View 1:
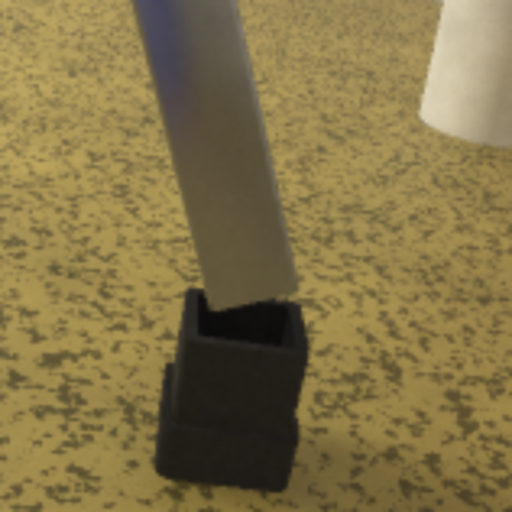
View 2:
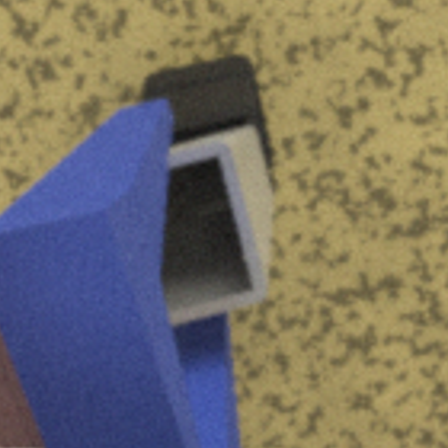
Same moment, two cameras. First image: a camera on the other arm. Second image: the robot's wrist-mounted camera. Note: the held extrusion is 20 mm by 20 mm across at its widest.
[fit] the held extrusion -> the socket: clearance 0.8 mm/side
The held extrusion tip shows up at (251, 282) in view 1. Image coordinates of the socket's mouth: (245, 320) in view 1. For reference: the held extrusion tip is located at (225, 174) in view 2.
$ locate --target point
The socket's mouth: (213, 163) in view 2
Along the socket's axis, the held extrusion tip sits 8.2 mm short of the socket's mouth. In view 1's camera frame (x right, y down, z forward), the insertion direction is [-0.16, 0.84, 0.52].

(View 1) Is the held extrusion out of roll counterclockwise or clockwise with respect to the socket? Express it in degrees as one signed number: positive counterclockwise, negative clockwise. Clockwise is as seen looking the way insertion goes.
3
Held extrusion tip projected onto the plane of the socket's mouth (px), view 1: (245, 314)
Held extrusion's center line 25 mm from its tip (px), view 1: (227, 179)
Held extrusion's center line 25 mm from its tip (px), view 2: (219, 181)
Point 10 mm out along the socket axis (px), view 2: (214, 179)
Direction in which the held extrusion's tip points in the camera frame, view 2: [0.00, 0.04, 1.00]

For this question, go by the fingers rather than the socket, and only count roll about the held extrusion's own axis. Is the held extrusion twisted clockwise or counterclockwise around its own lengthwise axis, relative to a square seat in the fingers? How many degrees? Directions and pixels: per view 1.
0°

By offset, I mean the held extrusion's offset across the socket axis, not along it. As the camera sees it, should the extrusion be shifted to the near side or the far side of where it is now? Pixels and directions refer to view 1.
the near side

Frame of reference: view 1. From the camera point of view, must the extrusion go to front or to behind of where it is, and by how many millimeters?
To front, 2.7 mm
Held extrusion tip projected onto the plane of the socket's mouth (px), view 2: (223, 160)
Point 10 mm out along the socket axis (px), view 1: (253, 279)

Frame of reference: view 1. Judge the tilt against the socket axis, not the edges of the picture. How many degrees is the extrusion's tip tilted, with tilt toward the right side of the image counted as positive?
21°

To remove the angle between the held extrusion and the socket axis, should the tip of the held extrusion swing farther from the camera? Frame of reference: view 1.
No

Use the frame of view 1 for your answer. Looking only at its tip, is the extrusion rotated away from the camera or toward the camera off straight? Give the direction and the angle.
Away from the camera, 5°

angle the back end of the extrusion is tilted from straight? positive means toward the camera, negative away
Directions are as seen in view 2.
+21°

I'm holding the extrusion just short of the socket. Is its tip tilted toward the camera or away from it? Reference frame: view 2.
Away from the camera.
